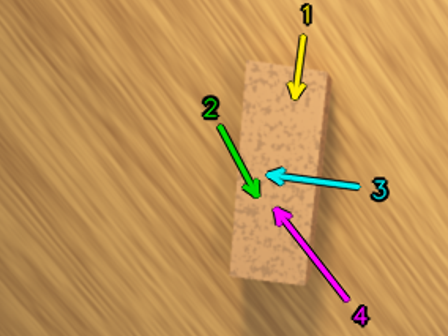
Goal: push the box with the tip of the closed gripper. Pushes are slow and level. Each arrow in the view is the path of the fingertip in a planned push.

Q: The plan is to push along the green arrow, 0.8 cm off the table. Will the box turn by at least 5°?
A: Yes.
